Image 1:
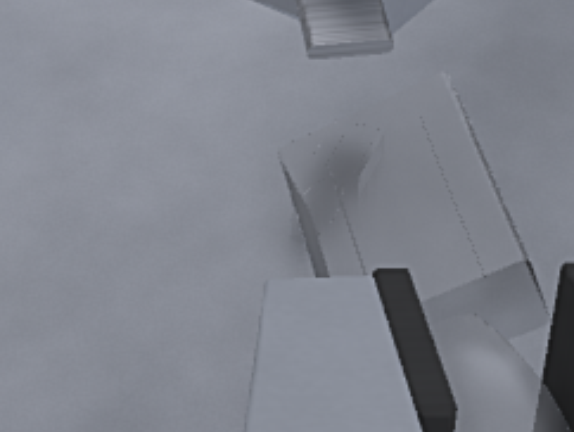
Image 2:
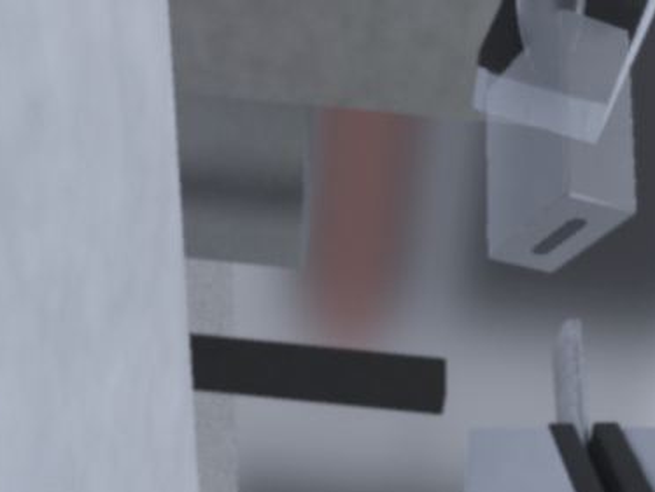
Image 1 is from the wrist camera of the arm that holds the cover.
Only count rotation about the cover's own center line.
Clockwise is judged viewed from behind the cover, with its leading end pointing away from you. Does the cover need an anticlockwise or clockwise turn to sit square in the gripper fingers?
Clockwise
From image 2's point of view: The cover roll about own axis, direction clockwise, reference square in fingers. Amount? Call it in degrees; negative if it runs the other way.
+24
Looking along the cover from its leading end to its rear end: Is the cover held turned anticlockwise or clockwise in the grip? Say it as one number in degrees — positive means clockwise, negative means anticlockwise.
+24
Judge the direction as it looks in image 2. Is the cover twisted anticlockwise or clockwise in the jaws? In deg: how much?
24° clockwise
